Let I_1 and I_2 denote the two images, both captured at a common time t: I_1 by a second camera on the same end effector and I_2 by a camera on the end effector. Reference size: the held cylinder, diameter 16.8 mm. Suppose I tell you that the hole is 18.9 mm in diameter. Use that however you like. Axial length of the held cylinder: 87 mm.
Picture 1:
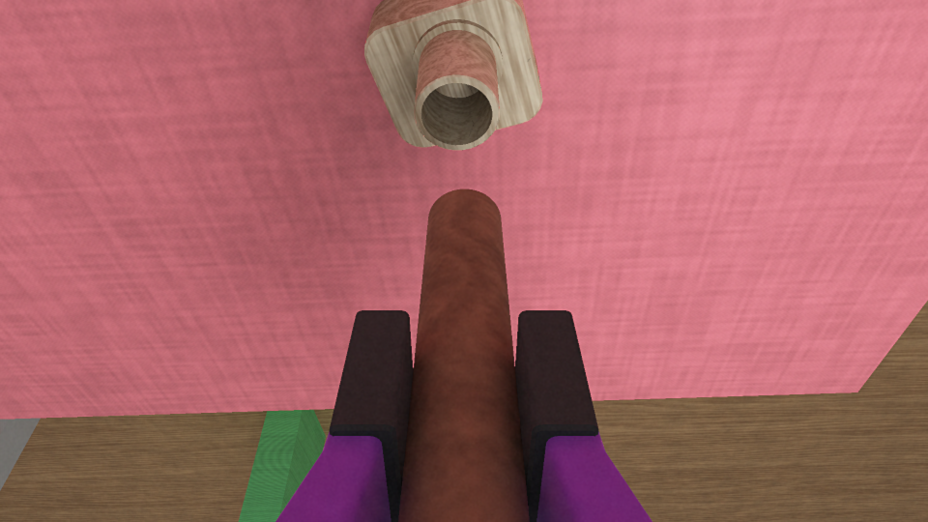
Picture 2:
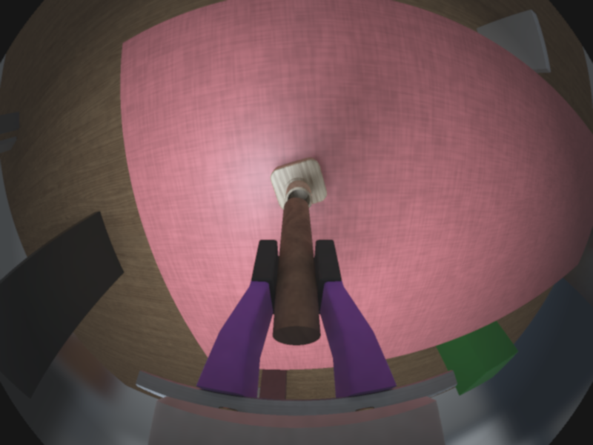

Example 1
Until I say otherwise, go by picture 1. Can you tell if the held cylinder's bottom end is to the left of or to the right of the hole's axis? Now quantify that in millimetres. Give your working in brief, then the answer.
Leading end at (464, 221), hole at (456, 115)
Gap along the axis ≈ 35.8 mm
Pushed straight in, it lands at (464, 133)
Its miss has a component of 7.8 px to the right
Scale that way ≈ 3.72 px/mm
Offset = 7.8 / 3.72 = 2.1 mm
Answer: right, 2.1 mm
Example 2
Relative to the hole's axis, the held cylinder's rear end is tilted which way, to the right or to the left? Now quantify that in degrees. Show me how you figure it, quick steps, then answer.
Leading end at (464, 221)
50 mm back along its center line: (464, 383)
If it were straight, that would be at (464, 416)
The difference has a component of 1.2 px to the left
At about 6.02 px/mm, that's 1.2 / 6.02 = 0.2 mm
Its rear end leans asin(0.2 / 50) = 0° that way
Answer: 0 deg
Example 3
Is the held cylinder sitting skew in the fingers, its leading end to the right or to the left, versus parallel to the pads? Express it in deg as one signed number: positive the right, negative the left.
0
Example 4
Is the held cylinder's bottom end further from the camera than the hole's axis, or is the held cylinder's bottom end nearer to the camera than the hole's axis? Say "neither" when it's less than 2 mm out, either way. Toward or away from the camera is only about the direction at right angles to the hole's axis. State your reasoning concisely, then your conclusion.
Picture 1: leading end at (464, 221), hole at (456, 115)
Picture 2: leading end at (296, 208), hole at (298, 200)
Let g be the gap along the axis, d the offset away from picture 1's camera, and s the offset to the right in picture 1
s ≈ 2.1 mm
In picture 1 it looks 23.6 mm out along the axis: 0.53 g + 0.85 d - 0.01 s = 23.6
In picture 2 it looks 5.5 mm out along the axis: 0.3 g - 0.95 d - 0.04 s = 5.5
Solving: g = 35.8 mm, d = 5.4 mm
Answer: further
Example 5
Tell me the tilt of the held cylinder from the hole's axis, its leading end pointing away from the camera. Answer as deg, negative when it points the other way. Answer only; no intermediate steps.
10
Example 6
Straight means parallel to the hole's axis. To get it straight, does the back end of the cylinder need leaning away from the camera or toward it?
Away from the camera
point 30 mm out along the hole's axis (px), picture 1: (455, 186)
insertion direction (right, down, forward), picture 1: [0.00, -0.71, 0.70]
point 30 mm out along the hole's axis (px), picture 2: (299, 213)
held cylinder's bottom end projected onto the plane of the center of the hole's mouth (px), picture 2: (296, 193)
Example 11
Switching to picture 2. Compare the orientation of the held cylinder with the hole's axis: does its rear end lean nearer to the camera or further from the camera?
further
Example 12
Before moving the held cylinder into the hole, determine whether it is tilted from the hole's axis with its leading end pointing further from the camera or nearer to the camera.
nearer
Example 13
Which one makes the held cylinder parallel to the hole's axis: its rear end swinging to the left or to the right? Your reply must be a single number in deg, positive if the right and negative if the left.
0
